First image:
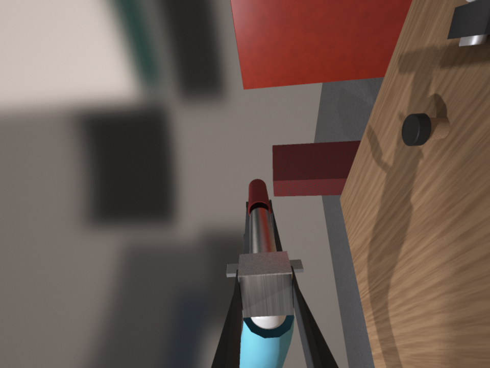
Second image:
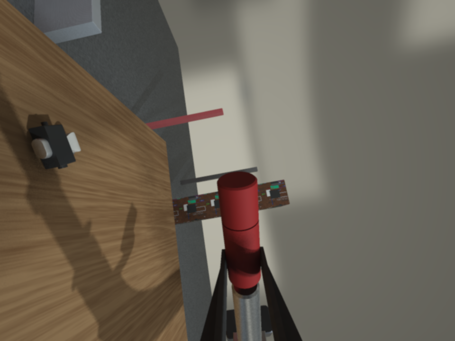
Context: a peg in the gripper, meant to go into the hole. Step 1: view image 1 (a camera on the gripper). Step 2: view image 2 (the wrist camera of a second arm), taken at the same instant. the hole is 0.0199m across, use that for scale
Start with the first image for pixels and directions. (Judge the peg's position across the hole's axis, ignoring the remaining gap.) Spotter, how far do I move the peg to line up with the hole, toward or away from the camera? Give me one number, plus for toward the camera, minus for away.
+1.5 mm
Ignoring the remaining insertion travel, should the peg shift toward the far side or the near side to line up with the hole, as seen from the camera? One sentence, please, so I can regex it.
It should shift toward the near side.
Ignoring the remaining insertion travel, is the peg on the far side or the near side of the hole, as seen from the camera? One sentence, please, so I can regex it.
It is on the far side.
